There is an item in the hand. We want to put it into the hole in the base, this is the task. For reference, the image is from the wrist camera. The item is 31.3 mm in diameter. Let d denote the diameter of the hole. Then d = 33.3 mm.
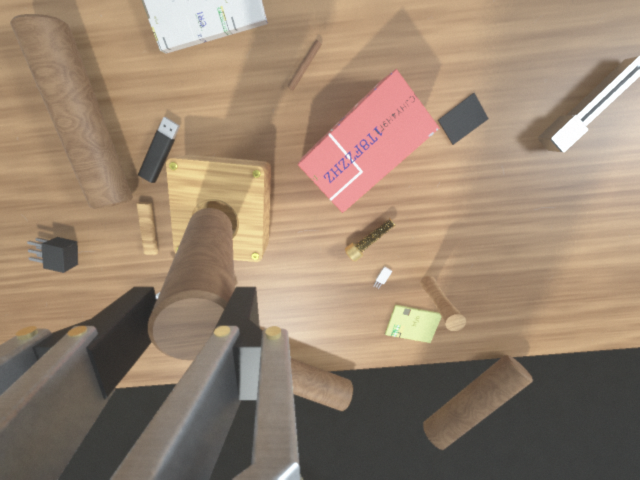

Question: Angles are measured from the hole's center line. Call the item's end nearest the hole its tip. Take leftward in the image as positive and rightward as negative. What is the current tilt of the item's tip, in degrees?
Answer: 16°
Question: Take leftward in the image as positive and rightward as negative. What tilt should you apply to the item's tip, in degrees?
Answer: -16°
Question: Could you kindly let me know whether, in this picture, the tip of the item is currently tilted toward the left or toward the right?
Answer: The tip is tilted toward the left.
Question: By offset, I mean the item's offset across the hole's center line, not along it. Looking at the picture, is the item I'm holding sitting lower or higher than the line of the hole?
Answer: lower
